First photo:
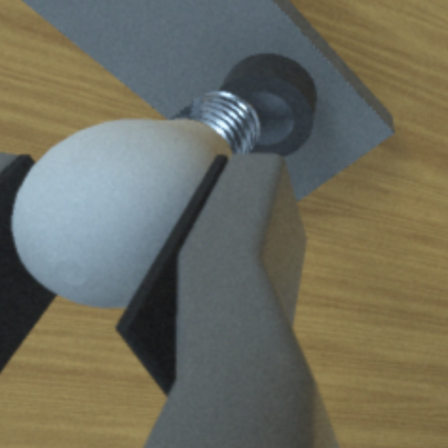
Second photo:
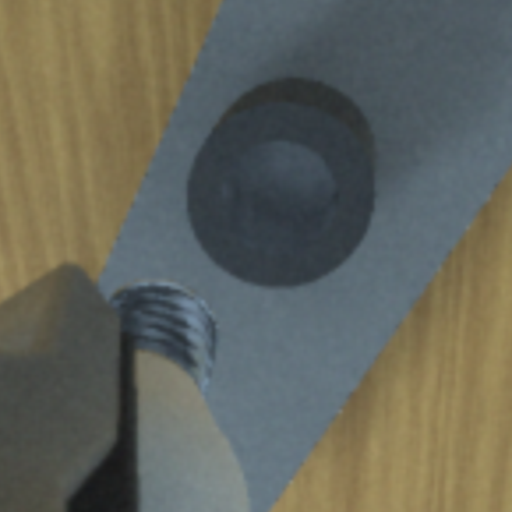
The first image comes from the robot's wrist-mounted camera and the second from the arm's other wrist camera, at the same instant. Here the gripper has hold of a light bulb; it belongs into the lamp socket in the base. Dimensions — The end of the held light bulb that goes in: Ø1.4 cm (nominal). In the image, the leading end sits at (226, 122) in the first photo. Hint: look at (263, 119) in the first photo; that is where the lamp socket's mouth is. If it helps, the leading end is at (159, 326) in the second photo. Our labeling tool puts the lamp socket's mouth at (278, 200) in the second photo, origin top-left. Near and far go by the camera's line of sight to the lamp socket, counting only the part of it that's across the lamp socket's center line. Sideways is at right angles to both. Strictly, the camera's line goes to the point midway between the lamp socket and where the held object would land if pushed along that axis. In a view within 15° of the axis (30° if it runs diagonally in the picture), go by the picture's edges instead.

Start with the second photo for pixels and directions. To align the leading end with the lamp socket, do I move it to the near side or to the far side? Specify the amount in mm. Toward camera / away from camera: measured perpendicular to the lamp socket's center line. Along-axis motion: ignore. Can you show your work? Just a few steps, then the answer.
The second photo: leading end at (159, 326), lamp socket at (278, 200)
The first photo: leading end at (226, 122), lamp socket at (263, 119)
Let g be the gap along the axis, d the offset away from the second photo's camera, and s the offset to the right in the second photo
s ≈ -7.2 mm
In the second photo it looks 17.1 mm out along the axis: 0.31 g + 0.95 d + 0.09 s = 17.1
In the first photo it looks 2.6 mm out along the axis: 0.48 g - 0.39 d + 0.79 s = 2.6
Solving: g = 25.6 mm, d = 10.3 mm
=> near side, 10.3 mm
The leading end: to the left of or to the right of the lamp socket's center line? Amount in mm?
left, 7.2 mm
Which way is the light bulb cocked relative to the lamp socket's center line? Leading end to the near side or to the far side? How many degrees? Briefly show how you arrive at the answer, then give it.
Leading end at (159, 326)
10 mm back along its center line: (144, 380)
If it were straight, that would be at (140, 365)
The difference has a component of 13.5 px to the far side
At about 8.1 px/mm, that's 13.5 / 8.1 = 1.7 mm
Its tail end leans asin(1.7 / 10) = 10° that way, so its leading end points to the near side
=> near side, 10°
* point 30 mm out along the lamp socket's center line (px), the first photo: (239, 187)
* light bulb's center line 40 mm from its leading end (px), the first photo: (88, 255)
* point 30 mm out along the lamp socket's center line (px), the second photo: (248, 287)
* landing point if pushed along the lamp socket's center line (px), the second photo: (198, 249)
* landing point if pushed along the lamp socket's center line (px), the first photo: (249, 73)
